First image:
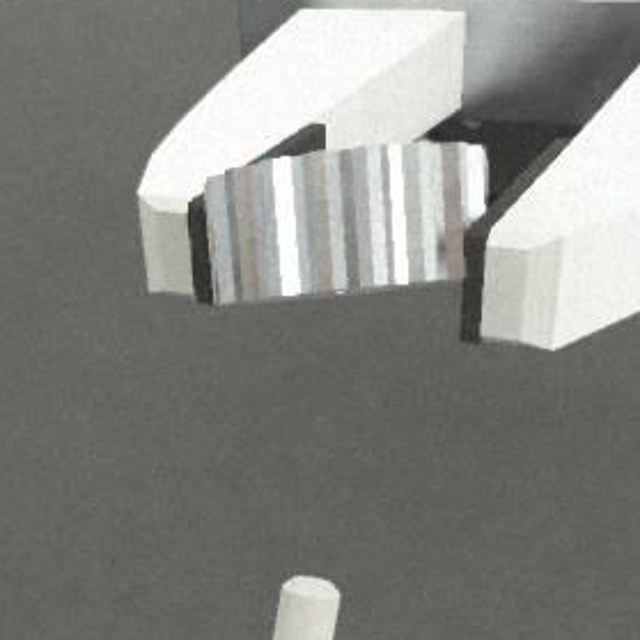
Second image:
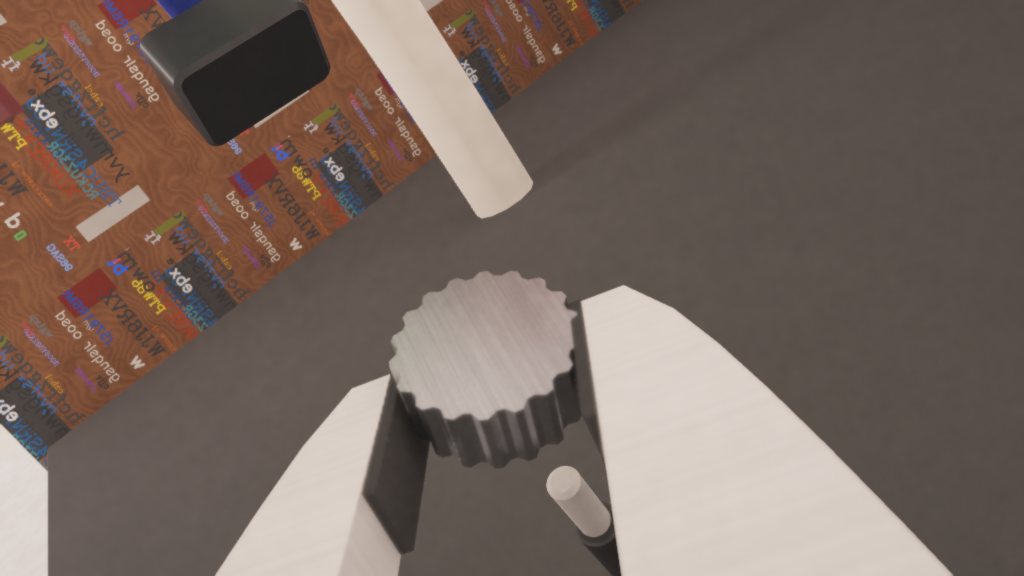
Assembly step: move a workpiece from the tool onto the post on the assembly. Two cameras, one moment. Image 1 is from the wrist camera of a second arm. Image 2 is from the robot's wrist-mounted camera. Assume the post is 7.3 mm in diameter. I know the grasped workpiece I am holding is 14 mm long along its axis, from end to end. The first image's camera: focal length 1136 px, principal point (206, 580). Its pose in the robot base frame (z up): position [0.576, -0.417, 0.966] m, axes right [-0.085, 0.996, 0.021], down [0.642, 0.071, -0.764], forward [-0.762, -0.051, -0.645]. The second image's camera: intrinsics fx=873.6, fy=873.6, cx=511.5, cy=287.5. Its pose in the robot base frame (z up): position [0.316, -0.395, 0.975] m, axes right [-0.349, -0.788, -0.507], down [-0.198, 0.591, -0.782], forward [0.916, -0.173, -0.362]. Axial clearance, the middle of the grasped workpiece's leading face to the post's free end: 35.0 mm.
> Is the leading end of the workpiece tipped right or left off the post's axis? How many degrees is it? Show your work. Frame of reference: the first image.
Leading end at (350, 291)
10 mm back along its center line: (344, 201)
If it were straight, that would be at (366, 202)
The difference has a component of 21.0 px left
At about 8.83 px/mm, that's 21.0 / 8.83 = 2.4 mm
Its tail end leans asin(2.4 / 10) = 14° that way, so its leading end points right
So: right, 14°
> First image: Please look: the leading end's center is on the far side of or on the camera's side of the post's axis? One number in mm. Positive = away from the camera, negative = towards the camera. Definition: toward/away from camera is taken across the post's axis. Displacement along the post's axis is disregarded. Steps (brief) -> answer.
The first image: leading end at (350, 291), post at (312, 581)
The second image: leading end at (498, 390), post at (561, 480)
Let g be the gap along the axis, d the offset away from the first image's camera, and s the offset to the right in the first image
s ≈ -1.4 mm
In the first image it looks 33.7 mm out along the axis: 0.98 g + 0.21 d = 33.7
In the second image it looks 18.8 mm out along the axis: 0.48 g - 0.87 d + 0.03 s = 18.8
Solving: g = 34.9 mm, d = -2.4 mm
So: -2.4
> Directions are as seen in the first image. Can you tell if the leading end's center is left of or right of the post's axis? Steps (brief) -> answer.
Leading end at (350, 291), post at (312, 581)
Gap along the axis ≈ 35.0 mm
Pushed straight on, it lands at (301, 583)
Its miss has a component of 11.3 px left
Scale that way ≈ 8.14 px/mm
Offset = 11.3 / 8.14 = 1.4 mm
So: left
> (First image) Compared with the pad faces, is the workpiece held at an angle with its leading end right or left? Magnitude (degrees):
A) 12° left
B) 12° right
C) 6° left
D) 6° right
B
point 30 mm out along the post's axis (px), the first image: (355, 337)
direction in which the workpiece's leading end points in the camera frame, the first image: [0.09, 0.97, 0.21]
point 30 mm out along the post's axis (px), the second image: (508, 415)
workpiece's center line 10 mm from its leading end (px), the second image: (487, 353)
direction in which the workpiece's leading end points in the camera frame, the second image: [0.17, 0.69, 0.71]
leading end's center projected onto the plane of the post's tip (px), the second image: (561, 468)
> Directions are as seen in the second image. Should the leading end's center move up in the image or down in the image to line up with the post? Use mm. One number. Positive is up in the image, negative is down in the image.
-2.6
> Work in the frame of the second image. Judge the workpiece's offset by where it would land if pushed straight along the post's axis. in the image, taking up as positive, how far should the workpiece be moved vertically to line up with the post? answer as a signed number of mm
-2.6 mm
